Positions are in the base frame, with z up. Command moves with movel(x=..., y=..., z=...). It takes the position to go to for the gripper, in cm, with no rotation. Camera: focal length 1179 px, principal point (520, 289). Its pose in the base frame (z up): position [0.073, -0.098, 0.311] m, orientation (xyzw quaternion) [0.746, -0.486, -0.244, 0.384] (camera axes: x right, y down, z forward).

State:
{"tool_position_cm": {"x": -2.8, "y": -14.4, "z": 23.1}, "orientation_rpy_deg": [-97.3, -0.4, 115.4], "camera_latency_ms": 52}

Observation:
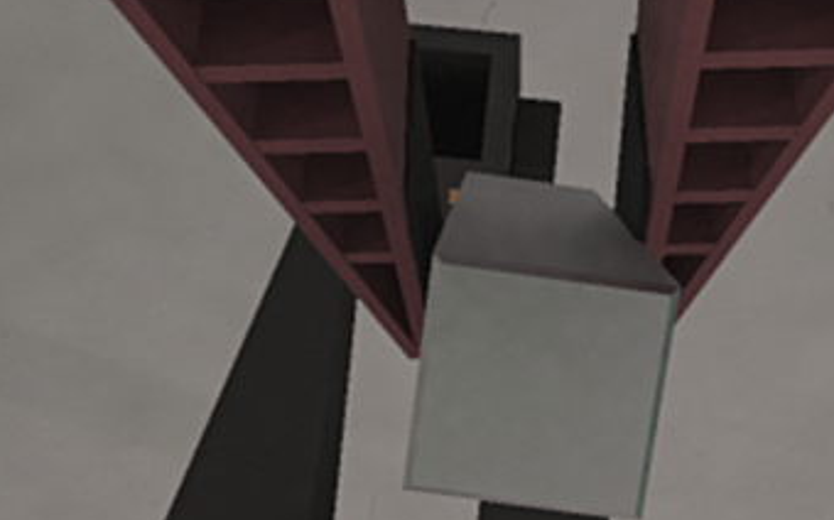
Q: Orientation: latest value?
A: [-97.3, -0.4, 115.4]
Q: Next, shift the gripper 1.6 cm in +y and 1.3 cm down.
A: movel(x=-2.8, y=-12.8, z=21.8)
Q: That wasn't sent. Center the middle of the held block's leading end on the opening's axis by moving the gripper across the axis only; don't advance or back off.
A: movel(x=-2.0, y=-12.3, z=20.7)
